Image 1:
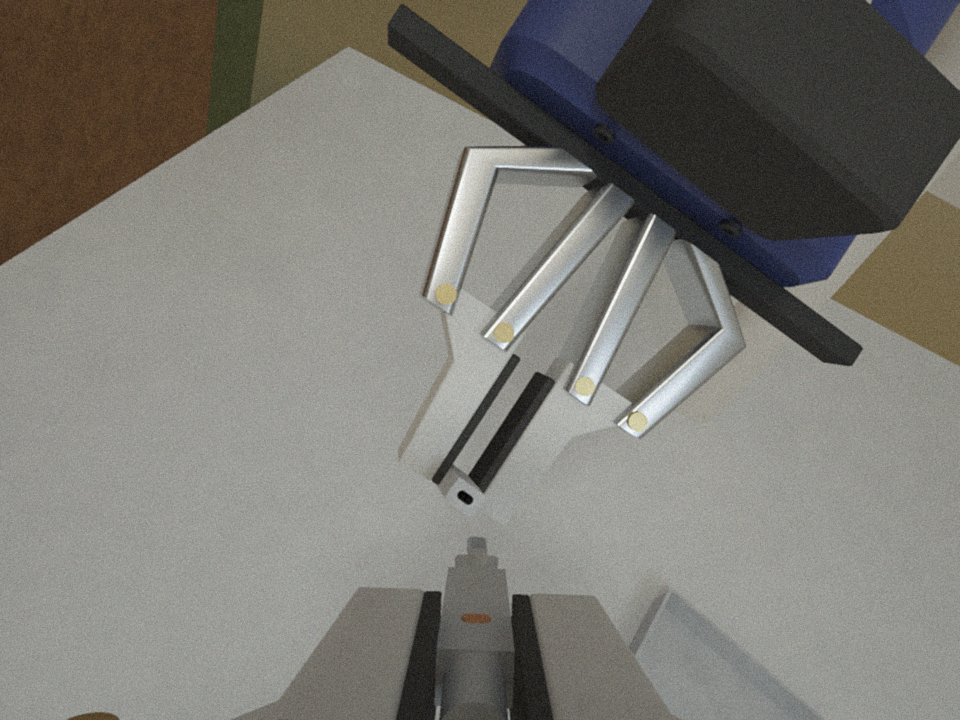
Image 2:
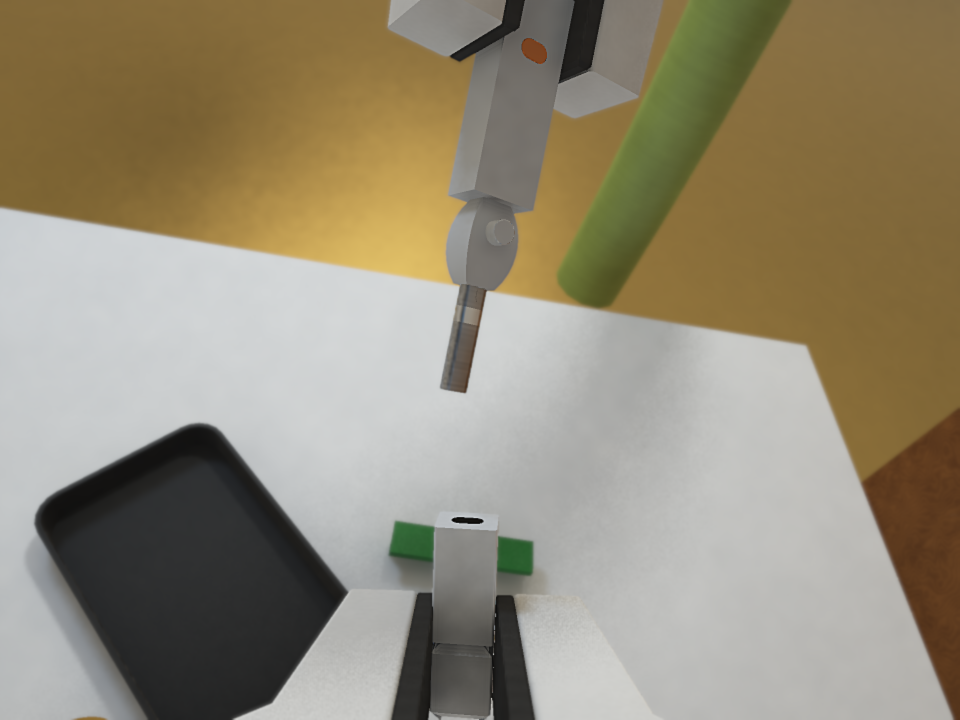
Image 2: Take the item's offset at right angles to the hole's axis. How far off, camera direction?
4.2 mm too far from the camera.
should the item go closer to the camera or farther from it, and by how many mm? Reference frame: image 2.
closer to the camera, 4.2 mm
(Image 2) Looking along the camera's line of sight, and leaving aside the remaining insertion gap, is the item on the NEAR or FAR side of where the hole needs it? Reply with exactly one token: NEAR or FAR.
FAR
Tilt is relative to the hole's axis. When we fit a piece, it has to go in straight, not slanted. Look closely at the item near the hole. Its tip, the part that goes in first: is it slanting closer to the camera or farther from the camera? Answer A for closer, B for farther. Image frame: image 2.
A
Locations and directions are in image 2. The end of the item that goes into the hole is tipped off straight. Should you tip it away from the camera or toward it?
away
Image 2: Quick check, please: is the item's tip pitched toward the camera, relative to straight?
Yes
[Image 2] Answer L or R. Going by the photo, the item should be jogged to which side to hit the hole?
R
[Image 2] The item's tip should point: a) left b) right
b
